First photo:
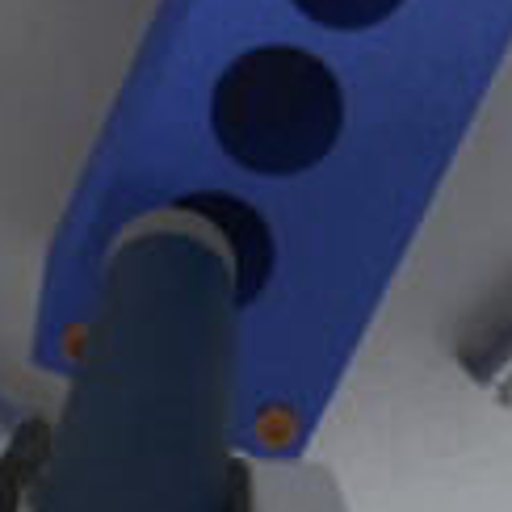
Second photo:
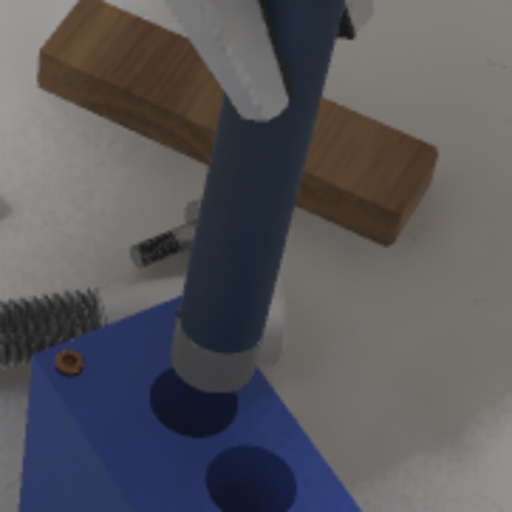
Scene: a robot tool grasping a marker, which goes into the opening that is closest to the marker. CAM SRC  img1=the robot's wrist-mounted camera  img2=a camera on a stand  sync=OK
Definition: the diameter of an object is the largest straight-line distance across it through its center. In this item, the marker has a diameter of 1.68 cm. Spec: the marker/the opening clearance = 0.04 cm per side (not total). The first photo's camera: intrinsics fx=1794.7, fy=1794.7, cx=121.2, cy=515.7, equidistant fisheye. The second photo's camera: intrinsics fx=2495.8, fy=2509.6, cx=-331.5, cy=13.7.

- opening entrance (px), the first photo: (208, 254)
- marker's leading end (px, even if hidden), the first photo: (170, 269)
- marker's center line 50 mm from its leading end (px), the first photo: (151, 395)
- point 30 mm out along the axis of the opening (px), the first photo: (220, 318)
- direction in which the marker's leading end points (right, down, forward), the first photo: [0.06, -0.39, 0.92]
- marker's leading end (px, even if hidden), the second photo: (212, 362)
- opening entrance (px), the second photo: (193, 400)
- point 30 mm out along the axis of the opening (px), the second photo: (209, 311)
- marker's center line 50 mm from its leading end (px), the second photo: (249, 195)
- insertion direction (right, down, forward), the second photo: [0.05, 0.68, 0.73]
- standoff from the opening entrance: 7 mm
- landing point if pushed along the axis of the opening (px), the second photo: (208, 383)
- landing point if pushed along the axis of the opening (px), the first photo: (168, 255)
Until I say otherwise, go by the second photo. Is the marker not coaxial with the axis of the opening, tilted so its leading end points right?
no
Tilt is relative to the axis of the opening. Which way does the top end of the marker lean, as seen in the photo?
Right
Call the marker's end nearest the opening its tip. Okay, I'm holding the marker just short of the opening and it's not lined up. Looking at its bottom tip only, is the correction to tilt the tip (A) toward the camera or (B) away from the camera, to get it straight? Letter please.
B
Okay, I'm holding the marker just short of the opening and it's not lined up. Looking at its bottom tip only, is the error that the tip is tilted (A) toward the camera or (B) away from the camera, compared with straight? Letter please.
A
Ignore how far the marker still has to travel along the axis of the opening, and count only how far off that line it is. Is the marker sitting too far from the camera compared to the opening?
Yes
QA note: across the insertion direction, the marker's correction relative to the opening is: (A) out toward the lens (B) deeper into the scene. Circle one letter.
A
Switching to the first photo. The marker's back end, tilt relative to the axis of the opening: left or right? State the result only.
left
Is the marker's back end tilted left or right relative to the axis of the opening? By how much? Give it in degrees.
left, 4 degrees
